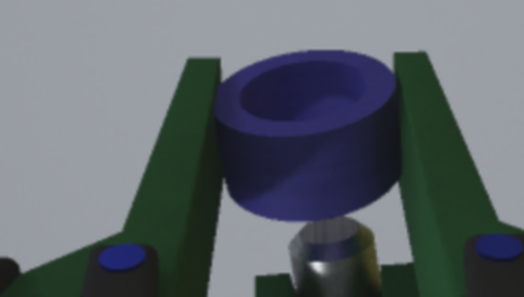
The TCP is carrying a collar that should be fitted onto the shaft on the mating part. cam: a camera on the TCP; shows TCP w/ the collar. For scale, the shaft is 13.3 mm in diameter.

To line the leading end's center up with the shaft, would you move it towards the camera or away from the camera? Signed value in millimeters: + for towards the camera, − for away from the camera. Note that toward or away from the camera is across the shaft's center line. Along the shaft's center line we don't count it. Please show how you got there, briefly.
Leading end at [314, 171], shaft at [329, 229]
Gap along the axis ≈ 10.1 mm
Pushed straight on, it lands at [324, 232]
Its miss has a component of 2.1 px towards the camera
Scale that way ≈ 2.89 px/mm
Offset = 2.1 / 2.89 = 0.7 mm
So: -0.7
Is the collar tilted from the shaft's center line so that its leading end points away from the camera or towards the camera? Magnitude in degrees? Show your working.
If it were straight, the collar would be seen about 68° from end-on
It's seen about 59° from end-on
Its rear end leans 68 - 59 = 9° towards the camera, so its leading end points away from the camera
So: away, 9 degrees
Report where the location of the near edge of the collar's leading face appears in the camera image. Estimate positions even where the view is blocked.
[322, 221]
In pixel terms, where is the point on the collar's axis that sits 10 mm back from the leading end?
[306, 112]
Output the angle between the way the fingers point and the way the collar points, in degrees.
86 degrees
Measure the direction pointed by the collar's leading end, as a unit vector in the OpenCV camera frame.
[0.13, 0.91, 0.39]
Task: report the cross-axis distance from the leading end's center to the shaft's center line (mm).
1.0 mm
